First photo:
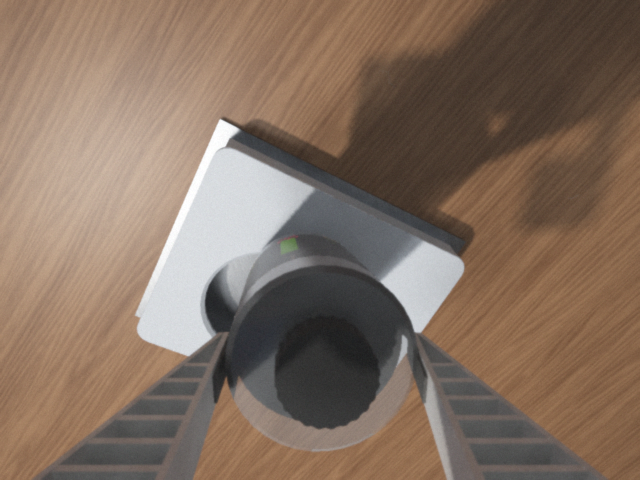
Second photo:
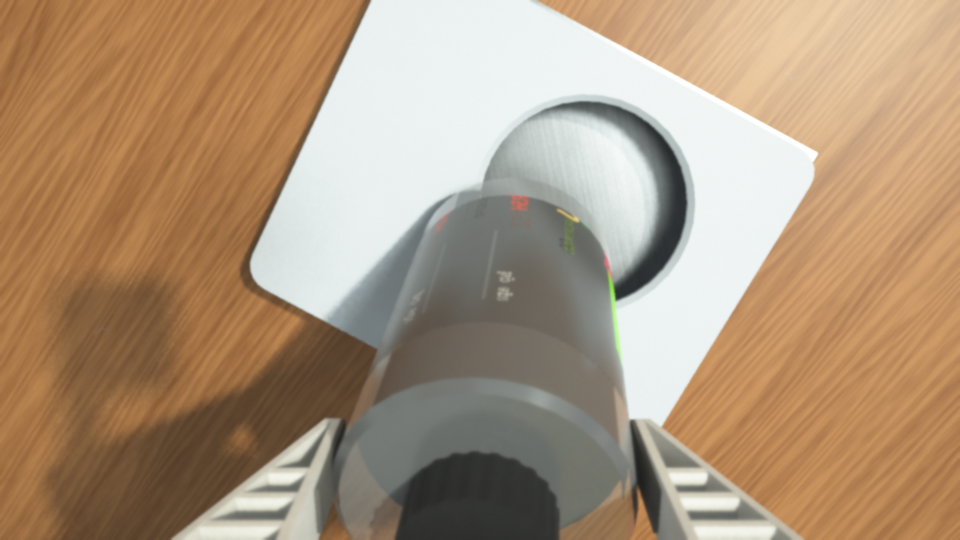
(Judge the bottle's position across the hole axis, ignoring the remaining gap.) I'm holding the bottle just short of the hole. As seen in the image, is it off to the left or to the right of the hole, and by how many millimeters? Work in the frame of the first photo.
To the right, 21 mm
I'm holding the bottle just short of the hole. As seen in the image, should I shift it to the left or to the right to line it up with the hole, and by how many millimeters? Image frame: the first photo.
To the left, 21 mm
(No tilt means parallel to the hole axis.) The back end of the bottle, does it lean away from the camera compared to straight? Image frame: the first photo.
No
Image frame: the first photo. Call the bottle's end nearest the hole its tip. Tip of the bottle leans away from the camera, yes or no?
Yes
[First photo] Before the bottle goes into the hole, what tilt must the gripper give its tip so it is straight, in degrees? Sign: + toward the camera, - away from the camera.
+17°
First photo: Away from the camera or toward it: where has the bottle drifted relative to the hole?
Toward it
